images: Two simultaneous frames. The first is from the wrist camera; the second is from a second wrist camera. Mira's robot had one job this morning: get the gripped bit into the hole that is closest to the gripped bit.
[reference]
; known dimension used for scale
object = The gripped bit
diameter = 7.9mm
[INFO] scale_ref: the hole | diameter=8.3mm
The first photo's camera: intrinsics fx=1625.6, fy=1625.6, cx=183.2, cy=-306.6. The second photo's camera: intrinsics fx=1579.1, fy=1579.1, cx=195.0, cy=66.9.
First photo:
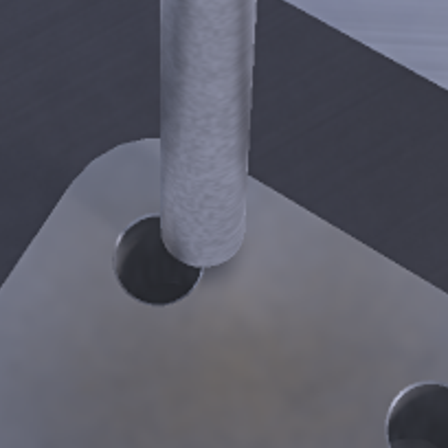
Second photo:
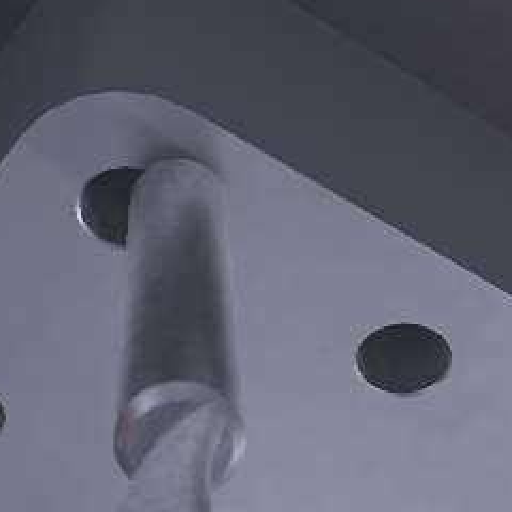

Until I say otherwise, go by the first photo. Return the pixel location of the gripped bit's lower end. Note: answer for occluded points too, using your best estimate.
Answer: [202, 234]

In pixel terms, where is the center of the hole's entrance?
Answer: [158, 258]

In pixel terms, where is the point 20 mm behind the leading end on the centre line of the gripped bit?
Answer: [205, 102]

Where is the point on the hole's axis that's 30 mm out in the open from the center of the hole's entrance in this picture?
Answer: [141, 140]

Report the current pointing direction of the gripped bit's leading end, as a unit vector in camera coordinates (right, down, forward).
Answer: [-0.01, 0.78, 0.62]

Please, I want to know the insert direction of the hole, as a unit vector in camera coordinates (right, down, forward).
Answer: [0.03, 0.59, 0.81]

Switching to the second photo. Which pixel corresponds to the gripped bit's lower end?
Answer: [177, 200]

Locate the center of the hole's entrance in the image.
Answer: [128, 209]

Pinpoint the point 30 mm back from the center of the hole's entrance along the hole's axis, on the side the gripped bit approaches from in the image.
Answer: [97, 477]

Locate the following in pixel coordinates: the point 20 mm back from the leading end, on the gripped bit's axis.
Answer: [178, 305]

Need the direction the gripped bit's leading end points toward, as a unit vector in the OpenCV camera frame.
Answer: [-0.01, -0.29, 0.96]

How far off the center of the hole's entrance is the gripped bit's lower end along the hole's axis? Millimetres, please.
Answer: 1.0 mm

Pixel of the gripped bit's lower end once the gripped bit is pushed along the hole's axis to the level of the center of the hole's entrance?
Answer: [178, 193]

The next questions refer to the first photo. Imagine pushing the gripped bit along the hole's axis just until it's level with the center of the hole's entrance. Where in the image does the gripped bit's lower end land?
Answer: [202, 237]

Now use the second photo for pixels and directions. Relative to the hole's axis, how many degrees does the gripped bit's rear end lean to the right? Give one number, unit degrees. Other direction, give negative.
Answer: 1

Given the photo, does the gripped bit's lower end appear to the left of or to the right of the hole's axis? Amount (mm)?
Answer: 4.0 mm right

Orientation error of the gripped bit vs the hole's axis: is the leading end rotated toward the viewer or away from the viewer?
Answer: Away

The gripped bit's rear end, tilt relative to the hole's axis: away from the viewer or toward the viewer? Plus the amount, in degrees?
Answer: 15° toward

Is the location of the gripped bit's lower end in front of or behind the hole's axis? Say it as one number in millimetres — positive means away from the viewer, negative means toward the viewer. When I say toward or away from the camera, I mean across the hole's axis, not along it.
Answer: -2.2

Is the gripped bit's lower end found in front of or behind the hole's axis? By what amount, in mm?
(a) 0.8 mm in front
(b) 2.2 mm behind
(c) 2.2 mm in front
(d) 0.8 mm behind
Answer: c

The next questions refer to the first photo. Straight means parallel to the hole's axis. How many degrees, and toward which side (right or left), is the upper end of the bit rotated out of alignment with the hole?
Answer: 4° to the right

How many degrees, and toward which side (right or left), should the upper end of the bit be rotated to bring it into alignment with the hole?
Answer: 4° to the left

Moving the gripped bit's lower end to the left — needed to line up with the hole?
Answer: Yes

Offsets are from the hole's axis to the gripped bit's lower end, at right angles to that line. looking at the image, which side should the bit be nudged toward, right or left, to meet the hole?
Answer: left
